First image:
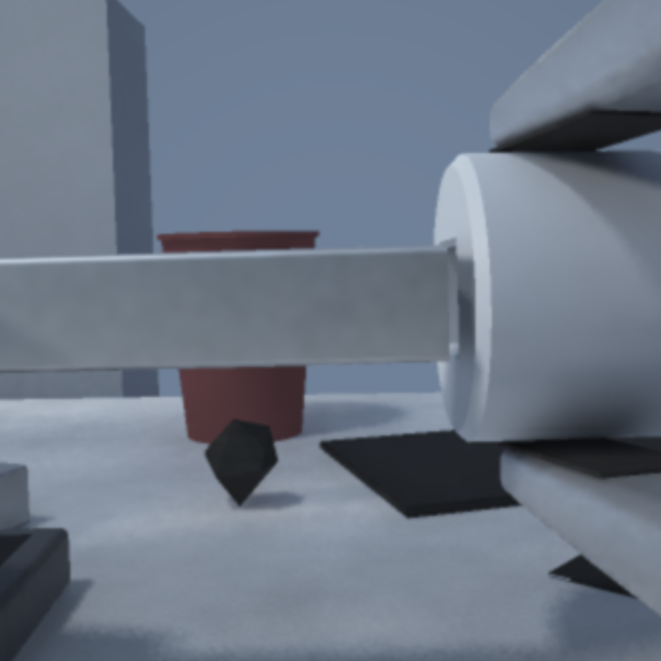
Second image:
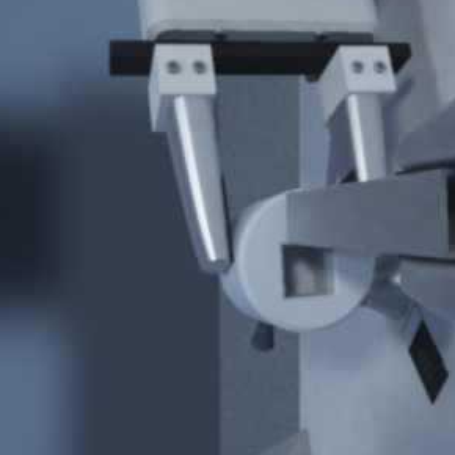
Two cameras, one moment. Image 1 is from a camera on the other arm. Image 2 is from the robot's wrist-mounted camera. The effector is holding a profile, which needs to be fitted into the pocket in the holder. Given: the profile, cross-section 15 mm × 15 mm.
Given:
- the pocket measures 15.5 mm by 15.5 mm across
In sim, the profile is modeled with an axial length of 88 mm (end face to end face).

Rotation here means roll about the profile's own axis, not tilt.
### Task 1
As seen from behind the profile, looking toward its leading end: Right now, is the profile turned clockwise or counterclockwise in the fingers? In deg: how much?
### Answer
0 deg
